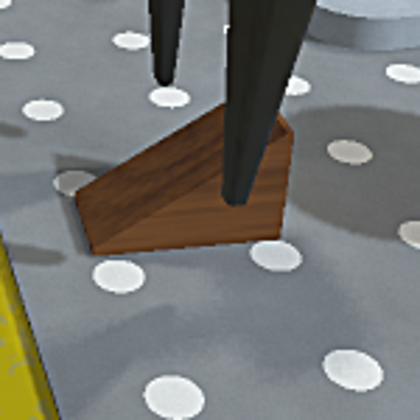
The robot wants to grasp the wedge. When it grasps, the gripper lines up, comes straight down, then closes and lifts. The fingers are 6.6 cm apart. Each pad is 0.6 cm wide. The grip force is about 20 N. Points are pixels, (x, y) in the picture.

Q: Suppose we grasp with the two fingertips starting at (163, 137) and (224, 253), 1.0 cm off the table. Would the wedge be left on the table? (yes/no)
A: no
